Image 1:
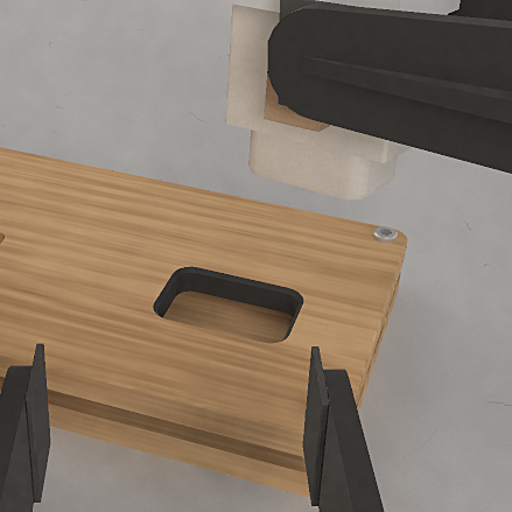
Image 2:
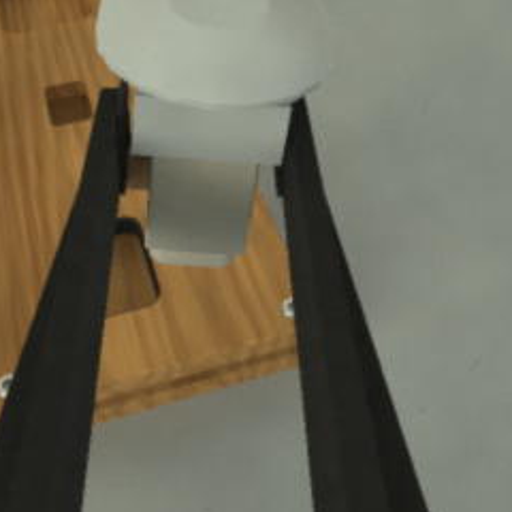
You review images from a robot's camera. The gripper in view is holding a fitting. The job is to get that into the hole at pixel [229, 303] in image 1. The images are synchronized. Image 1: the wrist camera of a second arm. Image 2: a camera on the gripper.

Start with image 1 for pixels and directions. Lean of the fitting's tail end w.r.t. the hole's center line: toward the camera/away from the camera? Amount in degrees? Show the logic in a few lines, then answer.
Tip at (320, 175)
10 mm back along its center line: (325, 131)
If it were straight, that would be at (326, 133)
The difference has a component of 3.1 px away from the camera
At about 2.12 px/mm, that's 3.1 / 2.12 = 1.5 mm
Its tail end leans asin(1.5 / 10) = 9° that way, so its tip points toward the camera
So: 9° away
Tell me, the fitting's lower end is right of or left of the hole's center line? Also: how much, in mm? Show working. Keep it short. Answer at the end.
Tip at (320, 175), hole at (229, 303)
Gap along the axis ≈ 24.8 mm
Pushed straight in, it lands at (307, 269)
Its miss has a component of 74.2 px right
Scale that way ≈ 4.42 px/mm
Offset = 74.2 / 4.42 = 16.8 mm
So: 16.8 mm right
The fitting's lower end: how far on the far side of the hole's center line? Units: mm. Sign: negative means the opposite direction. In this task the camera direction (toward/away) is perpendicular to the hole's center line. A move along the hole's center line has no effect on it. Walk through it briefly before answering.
Image 1: tip at (320, 175), hole at (229, 303)
Image 2: tip at (192, 222), hole at (110, 265)
Let g be the gap along the axis, d the offset away from image 1's camera, and s the offset to the right in image 1
s ≈ 16.8 mm
In image 1 it looks 29.5 mm out along the axis: 0.81 g + 0.58 d - 0.03 s = 29.5
In image 2 it looks 20.7 mm across the axis (right is positive): 0.96 d + 0.27 s = 20.7
Solving: g = 25.0 mm, d = 16.8 mm
So: 16.8
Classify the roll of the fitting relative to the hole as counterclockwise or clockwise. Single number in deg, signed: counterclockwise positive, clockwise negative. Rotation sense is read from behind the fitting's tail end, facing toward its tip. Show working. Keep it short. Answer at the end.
Across its tip, its midline runs from (267, 161) to (376, 190)
Matched to the hole, that would run from (260, 166) to (382, 184)
So it's rolled about 17° clockwise
So: -17
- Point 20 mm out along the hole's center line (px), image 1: (235, 226)
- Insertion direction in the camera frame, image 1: [-0.03, 0.79, 0.61]
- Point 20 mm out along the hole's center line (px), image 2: (102, 215)
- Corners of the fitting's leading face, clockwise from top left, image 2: (156, 181), (230, 186), (232, 268), (150, 263)
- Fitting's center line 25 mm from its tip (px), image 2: (201, 141)
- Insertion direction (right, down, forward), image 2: [0.04, 0.77, 0.63]
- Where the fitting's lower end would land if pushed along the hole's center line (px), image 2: (196, 286)
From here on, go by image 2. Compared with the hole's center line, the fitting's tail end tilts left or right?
Right
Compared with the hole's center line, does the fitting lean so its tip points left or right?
Left
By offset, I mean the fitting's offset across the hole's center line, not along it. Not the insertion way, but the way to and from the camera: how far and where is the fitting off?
10.0 mm too close to the camera
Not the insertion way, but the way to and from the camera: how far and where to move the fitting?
10.0 mm farther from the camera
